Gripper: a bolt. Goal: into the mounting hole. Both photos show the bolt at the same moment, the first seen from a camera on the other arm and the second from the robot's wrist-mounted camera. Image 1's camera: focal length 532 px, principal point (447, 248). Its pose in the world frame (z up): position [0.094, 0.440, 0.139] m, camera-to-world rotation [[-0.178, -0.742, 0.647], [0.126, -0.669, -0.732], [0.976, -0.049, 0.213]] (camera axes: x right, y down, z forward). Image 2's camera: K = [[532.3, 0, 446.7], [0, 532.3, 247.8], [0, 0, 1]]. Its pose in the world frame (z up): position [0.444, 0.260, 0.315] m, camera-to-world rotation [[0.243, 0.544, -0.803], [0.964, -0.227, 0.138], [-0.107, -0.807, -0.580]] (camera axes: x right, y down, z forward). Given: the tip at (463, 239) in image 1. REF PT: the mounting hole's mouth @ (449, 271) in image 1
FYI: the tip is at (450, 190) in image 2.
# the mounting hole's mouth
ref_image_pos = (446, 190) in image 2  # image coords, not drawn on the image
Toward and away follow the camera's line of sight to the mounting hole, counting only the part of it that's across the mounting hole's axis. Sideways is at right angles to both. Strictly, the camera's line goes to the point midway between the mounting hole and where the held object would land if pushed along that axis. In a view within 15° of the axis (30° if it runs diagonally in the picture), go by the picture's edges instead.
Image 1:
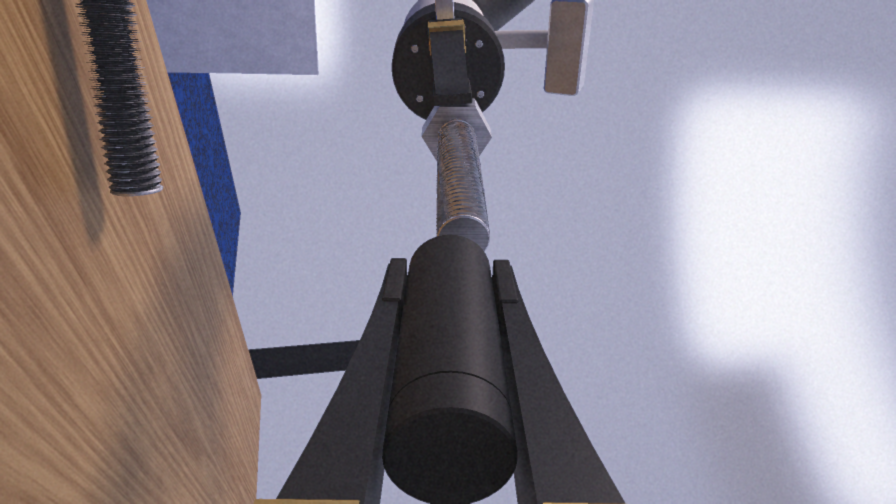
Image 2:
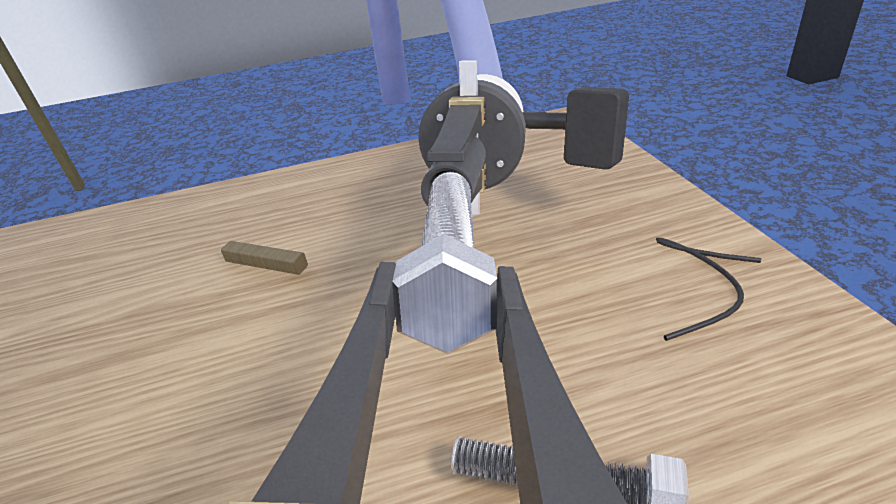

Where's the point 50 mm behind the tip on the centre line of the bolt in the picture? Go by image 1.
(459, 177)

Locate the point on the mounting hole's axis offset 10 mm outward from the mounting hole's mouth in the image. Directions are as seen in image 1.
(449, 258)

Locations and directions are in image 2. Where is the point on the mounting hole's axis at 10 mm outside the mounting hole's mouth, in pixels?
(443, 196)

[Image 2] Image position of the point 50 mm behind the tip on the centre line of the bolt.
(448, 230)

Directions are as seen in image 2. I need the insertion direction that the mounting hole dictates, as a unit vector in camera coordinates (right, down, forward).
[0.15, -0.40, 0.90]

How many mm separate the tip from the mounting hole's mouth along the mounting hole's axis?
15.7 mm

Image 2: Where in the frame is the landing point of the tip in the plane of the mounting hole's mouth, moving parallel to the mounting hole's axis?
(454, 181)

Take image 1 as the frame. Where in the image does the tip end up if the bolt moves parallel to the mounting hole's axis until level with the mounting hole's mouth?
(464, 259)

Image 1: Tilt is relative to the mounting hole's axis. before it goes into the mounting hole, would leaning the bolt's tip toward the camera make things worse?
no

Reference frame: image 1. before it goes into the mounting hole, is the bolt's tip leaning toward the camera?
no

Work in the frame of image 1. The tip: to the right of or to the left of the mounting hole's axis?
right

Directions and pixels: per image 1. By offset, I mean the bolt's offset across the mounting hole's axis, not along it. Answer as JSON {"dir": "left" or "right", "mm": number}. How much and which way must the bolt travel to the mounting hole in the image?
{"dir": "left", "mm": 5.2}

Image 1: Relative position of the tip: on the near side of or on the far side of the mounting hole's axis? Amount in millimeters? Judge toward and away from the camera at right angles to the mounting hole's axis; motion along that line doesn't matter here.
near side, 4.3 mm

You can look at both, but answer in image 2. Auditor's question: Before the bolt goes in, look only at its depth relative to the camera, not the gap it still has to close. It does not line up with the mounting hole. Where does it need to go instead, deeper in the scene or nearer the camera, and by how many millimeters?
Deeper in the scene, 6.5 mm

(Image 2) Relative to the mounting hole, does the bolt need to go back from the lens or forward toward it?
Back from the lens, 6.5 mm.
